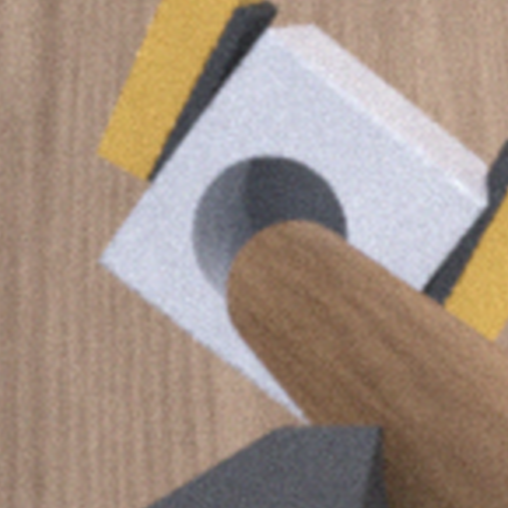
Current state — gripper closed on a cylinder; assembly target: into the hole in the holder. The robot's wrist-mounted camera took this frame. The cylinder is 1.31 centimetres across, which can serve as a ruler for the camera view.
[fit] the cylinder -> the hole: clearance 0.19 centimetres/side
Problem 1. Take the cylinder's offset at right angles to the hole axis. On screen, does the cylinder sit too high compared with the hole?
No

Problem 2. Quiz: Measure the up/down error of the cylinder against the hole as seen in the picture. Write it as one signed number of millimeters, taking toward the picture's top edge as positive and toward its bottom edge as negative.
-2.2 mm

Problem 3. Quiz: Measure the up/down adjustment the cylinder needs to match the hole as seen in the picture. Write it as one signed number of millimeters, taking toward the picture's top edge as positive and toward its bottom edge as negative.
+2.2 mm

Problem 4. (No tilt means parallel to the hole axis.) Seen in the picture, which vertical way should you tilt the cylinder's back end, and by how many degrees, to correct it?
Up, 3°

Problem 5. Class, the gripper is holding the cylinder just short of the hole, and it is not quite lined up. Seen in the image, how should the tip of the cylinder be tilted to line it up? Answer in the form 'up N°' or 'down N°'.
down 3°

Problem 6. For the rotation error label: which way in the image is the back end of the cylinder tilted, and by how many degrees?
Right, 20°

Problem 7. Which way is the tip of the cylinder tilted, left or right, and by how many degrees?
Left, 20 degrees

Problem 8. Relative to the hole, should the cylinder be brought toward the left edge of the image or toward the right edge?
It should be brought toward the left edge.

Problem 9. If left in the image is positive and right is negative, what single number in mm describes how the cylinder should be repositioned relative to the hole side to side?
+5.3 mm

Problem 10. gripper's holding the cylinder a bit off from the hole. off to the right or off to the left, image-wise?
to the right
